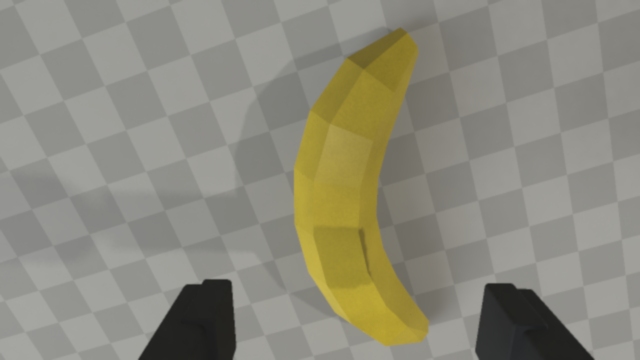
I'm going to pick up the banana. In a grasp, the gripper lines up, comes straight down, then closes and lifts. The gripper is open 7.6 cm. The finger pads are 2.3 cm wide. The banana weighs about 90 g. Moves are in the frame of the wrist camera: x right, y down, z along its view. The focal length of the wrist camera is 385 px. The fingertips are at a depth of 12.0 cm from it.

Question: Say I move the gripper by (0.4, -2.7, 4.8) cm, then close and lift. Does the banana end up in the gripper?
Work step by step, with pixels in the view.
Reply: Open fingertips: (268, 214) and (442, 216)
Their height above the table: 1.2 cm
Way in: clear.
The fingers overlap it by 1.9 cm from their tips.
Width at the pads: 3.8 cm
Once gripped, the pads press on it about 5° from head-on.
Weight: about 90 g
Center of mass: (355, 215), 0.8 cm horizontally from the middle of where it's gripped
The pads can hold that.
Answer: Yes
